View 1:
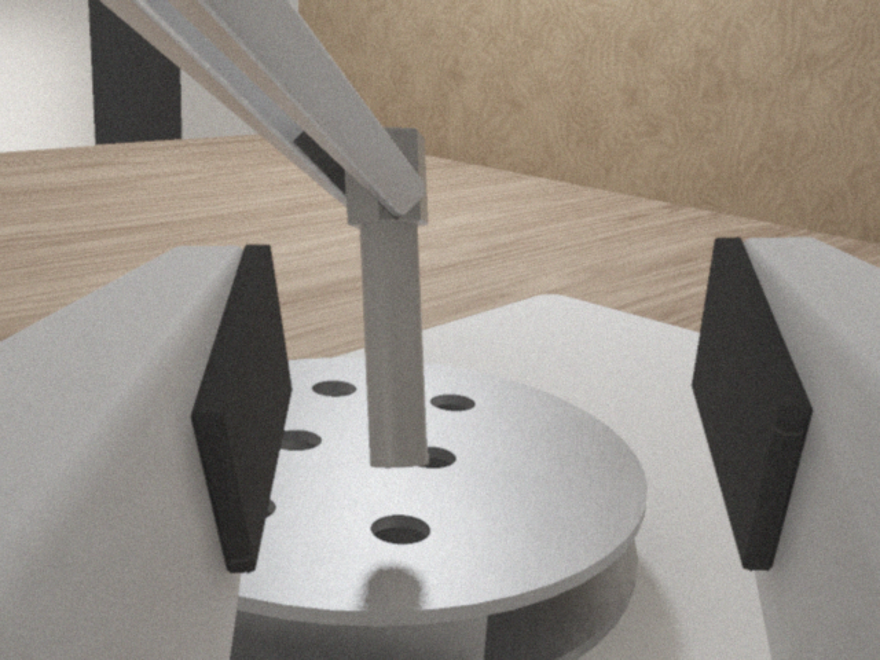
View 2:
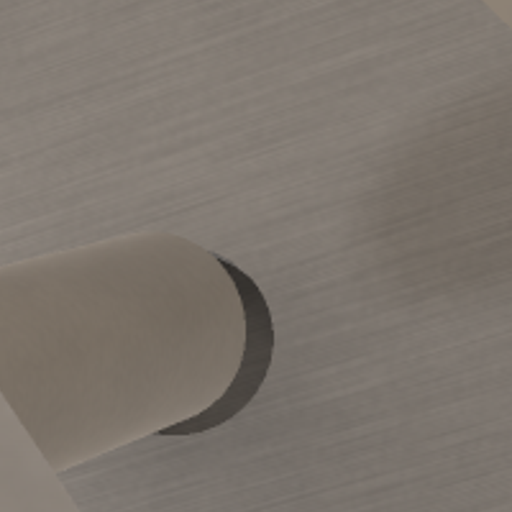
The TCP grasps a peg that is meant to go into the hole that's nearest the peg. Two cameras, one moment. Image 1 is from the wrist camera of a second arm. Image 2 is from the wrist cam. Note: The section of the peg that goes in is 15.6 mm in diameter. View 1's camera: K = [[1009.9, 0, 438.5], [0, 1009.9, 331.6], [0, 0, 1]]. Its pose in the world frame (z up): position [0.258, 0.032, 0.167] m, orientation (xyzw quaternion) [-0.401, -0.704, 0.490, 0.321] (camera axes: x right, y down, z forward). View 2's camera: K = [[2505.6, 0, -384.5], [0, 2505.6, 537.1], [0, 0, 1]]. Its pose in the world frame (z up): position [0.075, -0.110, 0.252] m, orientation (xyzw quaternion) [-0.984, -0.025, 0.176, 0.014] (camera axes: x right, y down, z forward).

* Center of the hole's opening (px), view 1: [400, 529]
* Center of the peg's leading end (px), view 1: [399, 464]
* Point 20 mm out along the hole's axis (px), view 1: [404, 462]
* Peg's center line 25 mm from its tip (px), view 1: [394, 370]
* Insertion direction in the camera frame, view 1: [-0.06, 0.95, 0.31]
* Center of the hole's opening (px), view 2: [175, 341]
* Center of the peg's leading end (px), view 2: [152, 328]
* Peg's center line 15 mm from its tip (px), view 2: [75, 353]
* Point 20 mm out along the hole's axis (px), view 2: [141, 313]
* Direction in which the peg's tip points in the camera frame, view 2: [0.56, -0.19, 0.81]
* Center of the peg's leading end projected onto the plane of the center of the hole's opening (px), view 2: [184, 353]
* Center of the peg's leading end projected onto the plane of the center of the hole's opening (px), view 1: [395, 529]

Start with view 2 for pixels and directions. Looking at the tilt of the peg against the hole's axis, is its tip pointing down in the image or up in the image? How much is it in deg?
13 degrees up

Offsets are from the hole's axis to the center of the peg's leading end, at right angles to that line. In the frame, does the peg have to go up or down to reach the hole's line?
It has to go up in the frame.

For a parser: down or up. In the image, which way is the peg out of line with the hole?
down

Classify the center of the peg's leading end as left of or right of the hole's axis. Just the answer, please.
Right
